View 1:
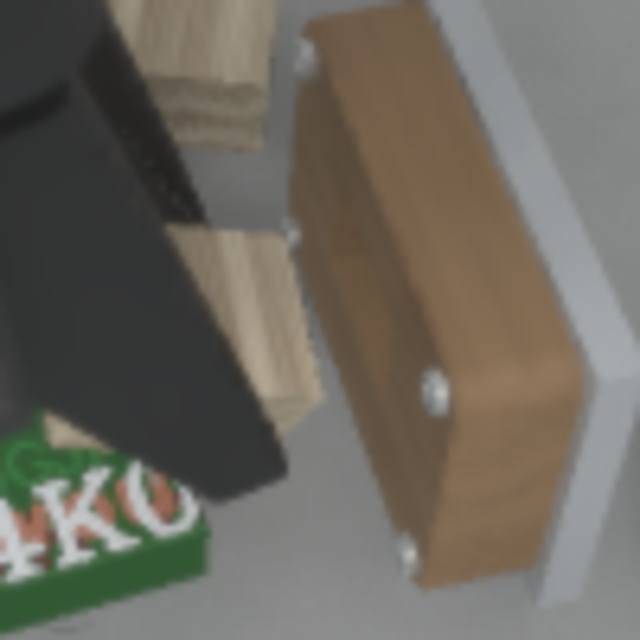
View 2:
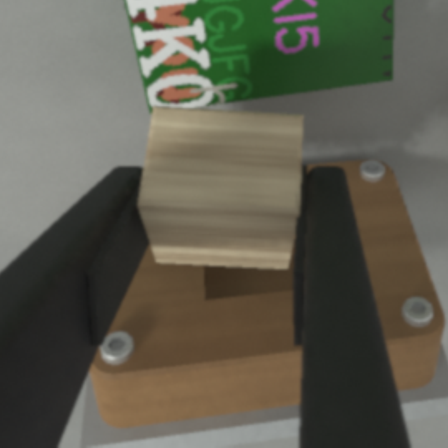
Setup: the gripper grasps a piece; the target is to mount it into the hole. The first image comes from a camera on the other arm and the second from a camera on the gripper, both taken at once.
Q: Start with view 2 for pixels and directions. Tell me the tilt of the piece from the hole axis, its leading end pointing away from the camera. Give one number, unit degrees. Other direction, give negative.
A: +25
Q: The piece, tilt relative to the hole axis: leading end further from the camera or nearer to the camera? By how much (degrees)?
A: Further, 25 degrees
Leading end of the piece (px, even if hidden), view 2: (226, 223)
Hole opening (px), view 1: (361, 293)
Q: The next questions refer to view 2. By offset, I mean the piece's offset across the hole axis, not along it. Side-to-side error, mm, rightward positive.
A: -7.3 mm
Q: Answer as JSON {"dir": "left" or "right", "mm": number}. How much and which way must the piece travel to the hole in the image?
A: {"dir": "right", "mm": 7.3}
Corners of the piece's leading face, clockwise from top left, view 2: (171, 182), (287, 189), (283, 265), (161, 259)
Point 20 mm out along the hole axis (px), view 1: (219, 321)
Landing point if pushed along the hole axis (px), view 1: (379, 325)
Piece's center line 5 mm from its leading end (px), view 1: (244, 344)
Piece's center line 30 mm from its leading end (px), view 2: (224, 162)
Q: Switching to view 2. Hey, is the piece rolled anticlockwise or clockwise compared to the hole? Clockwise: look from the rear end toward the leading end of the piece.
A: Clockwise
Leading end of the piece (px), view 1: (277, 346)
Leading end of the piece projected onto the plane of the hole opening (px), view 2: (229, 272)
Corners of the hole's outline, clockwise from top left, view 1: (339, 183), (395, 329), (383, 403), (330, 260)
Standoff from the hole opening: 0.0142 m
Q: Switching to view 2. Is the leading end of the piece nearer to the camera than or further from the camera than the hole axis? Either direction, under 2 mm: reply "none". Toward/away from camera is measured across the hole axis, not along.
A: Nearer
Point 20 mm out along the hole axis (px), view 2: (263, 188)
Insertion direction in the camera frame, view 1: [0.97, -0.19, 0.14]
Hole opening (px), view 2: (264, 258)
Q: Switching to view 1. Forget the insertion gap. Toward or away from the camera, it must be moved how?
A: Away from the camera
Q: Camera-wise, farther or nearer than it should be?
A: Nearer
